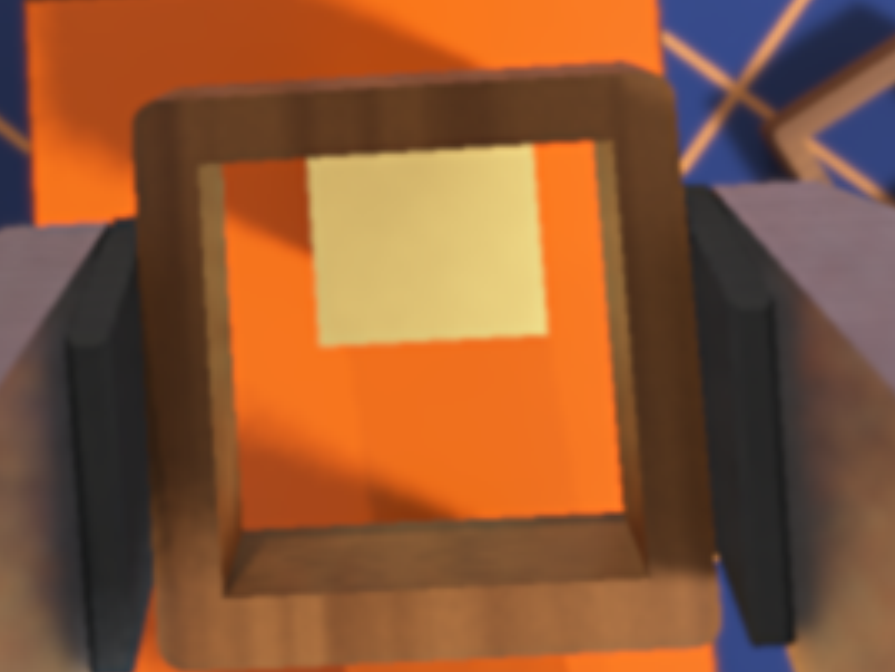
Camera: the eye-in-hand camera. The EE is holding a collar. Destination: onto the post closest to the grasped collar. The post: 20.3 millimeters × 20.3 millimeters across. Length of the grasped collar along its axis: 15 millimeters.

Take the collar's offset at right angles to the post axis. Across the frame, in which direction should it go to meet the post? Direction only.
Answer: right
